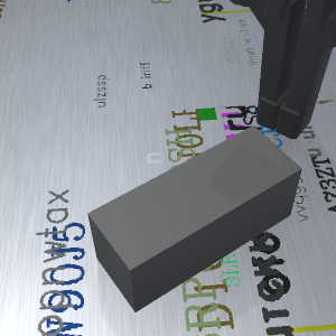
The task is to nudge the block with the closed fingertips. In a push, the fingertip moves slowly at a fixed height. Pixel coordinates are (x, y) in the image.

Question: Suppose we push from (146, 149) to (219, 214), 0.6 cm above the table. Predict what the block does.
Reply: It slides, and turns clockwise by about 40° (seen from above).
